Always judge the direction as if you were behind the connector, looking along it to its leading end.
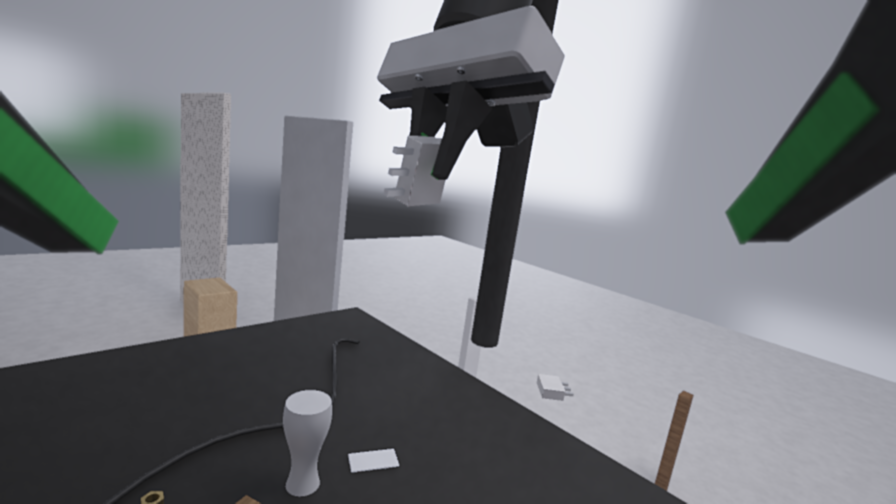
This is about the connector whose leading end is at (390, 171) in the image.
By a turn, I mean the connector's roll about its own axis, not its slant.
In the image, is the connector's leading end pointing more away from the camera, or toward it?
Toward
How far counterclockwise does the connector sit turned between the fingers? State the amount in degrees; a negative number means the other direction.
+19
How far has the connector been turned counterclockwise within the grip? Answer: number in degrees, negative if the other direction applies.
+19
